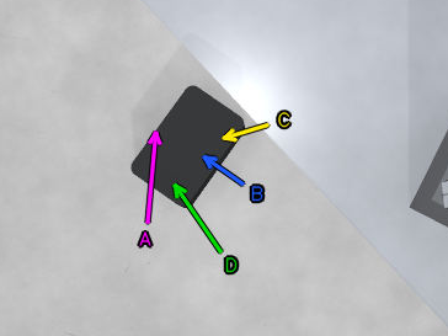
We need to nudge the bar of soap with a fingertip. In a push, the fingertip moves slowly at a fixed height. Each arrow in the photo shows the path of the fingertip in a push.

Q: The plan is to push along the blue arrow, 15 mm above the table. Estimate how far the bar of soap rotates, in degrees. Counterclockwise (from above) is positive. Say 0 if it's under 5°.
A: 0
